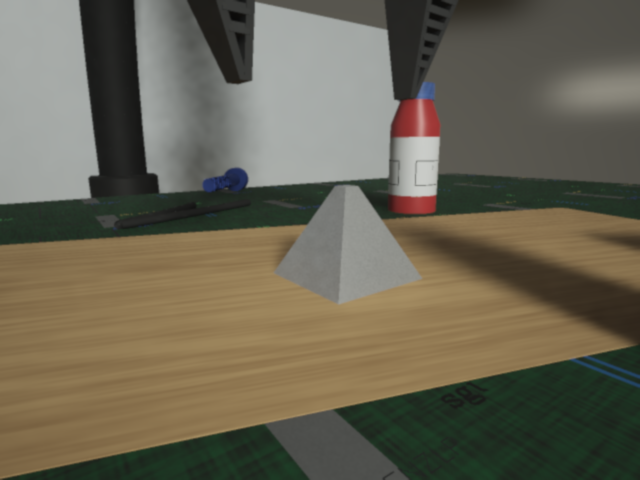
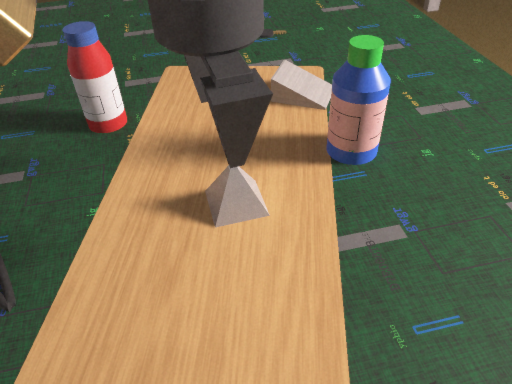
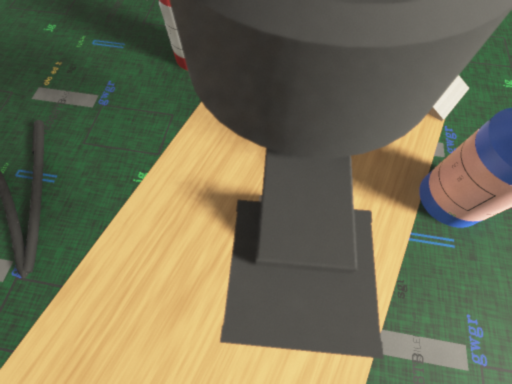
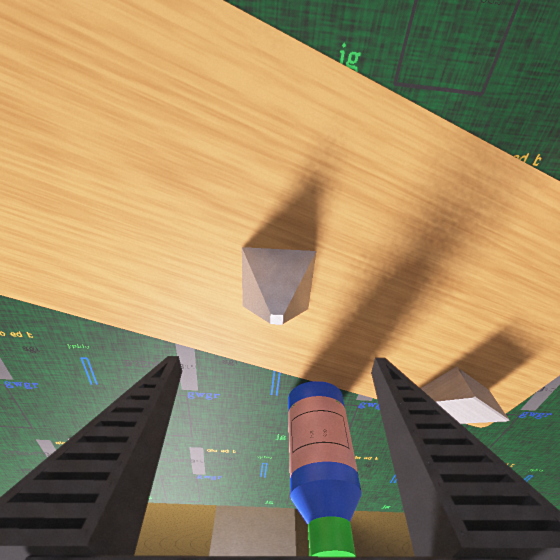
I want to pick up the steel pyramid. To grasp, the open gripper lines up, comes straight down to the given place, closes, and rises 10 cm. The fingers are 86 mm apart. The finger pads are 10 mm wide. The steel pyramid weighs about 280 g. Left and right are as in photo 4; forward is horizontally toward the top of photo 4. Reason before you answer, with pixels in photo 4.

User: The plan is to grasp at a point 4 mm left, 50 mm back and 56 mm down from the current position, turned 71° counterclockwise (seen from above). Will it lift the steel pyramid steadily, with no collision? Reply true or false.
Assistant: Open fingertips: [254, 386] and [295, 303]
Their height above the table: 23 mm
Way in: a finger hits the steel pyramid at [288, 312].
Answer: false
